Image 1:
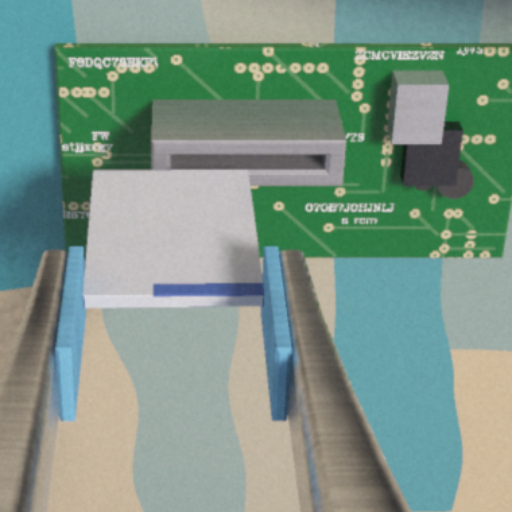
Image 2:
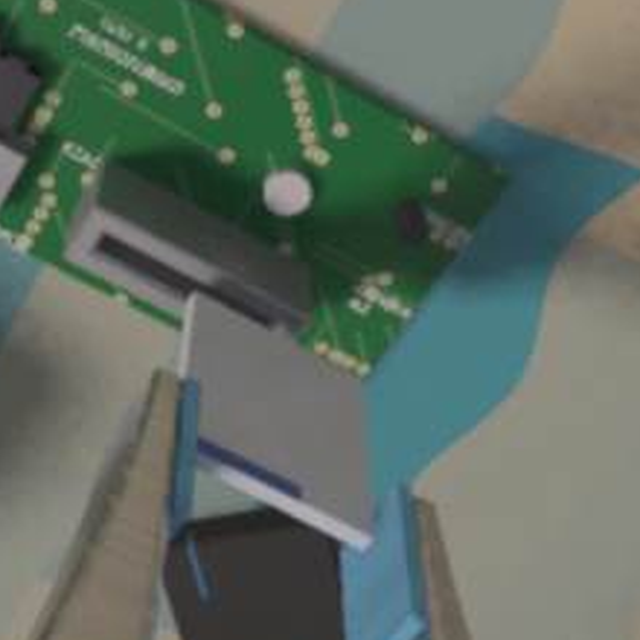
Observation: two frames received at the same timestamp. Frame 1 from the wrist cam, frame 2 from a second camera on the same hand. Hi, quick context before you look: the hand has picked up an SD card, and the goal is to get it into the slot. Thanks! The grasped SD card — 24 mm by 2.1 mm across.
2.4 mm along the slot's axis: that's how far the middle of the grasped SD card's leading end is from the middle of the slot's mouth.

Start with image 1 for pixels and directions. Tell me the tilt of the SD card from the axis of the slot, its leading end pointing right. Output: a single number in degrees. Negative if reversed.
-1
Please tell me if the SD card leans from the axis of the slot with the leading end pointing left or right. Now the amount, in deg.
1° left
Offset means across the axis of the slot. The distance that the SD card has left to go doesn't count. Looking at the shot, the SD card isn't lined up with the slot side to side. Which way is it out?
Left
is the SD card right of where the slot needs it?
no
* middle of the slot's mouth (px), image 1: (248, 164)
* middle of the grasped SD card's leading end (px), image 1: (170, 175)
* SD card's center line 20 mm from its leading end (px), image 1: (172, 249)
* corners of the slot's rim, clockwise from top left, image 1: (170, 157), (326, 157), (325, 171), (170, 171)
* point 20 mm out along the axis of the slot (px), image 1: (255, 236)
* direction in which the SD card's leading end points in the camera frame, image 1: [-0.02, -0.49, 0.87]
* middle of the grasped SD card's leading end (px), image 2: (275, 340)
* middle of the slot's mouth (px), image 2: (188, 289)
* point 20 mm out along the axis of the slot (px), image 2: (180, 377)
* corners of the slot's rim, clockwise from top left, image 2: (104, 235), (279, 326), (268, 341), (94, 251)
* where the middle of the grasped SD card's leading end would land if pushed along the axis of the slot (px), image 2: (275, 330)
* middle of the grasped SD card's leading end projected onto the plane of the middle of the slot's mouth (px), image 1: (170, 167)
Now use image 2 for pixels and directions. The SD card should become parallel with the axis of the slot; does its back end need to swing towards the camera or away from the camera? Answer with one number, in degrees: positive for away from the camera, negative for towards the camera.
0
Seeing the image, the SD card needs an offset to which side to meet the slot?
The left
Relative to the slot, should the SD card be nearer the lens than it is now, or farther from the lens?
Nearer
